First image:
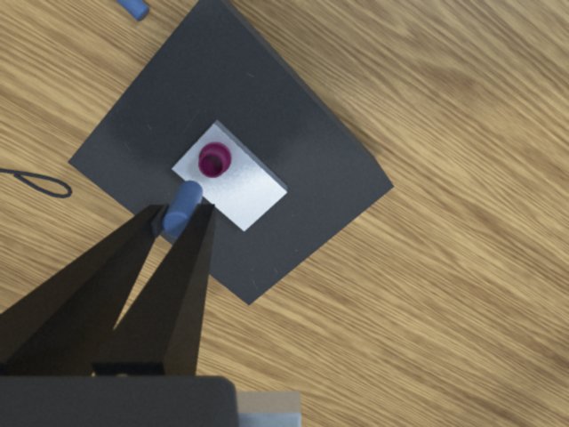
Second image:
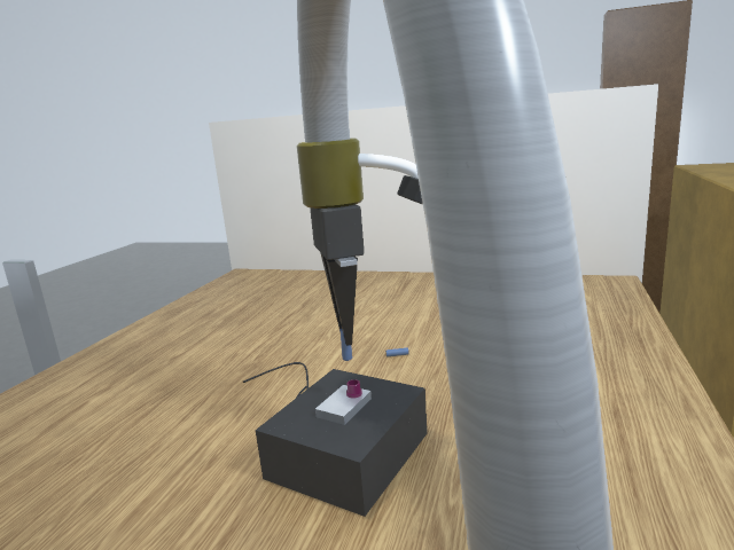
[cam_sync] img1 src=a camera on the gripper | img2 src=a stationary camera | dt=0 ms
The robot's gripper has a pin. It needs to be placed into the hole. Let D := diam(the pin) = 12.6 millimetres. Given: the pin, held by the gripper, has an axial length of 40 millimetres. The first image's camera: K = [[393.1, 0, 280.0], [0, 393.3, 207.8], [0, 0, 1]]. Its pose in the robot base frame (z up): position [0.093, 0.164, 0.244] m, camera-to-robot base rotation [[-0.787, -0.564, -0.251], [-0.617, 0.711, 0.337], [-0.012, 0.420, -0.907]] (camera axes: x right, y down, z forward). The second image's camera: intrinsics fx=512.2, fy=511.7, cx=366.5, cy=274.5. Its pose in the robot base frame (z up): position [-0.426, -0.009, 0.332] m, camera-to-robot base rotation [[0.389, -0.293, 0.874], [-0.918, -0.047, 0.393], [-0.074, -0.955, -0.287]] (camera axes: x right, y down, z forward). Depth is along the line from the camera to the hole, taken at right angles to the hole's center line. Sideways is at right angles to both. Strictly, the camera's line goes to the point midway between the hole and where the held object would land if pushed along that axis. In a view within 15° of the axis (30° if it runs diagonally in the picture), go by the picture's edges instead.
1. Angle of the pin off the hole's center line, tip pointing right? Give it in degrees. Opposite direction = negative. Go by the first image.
-3

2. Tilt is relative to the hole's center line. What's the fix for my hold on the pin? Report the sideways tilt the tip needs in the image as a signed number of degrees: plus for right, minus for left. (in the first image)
3°

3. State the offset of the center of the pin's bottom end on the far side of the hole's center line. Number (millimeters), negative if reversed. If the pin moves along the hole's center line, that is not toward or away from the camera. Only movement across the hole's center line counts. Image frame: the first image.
6.0

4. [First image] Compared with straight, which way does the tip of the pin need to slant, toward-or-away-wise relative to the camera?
Toward the camera
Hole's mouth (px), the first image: x=211, y=165
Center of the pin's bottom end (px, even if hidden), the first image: x=191, y=191
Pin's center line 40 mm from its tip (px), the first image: x=177, y=225
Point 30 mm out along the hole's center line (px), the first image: x=201, y=184
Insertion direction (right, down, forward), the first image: [0.01, -0.42, 0.91]
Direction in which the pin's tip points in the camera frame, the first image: [-0.06, -0.41, 0.91]
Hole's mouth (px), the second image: x=353, y=382
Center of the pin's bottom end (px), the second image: x=347, y=358
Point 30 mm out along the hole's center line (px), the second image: x=351, y=360
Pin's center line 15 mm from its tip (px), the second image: x=346, y=347
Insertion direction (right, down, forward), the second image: [0.07, 0.95, 0.29]
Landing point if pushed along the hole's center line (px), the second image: x=349, y=381
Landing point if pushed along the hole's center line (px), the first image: x=202, y=171
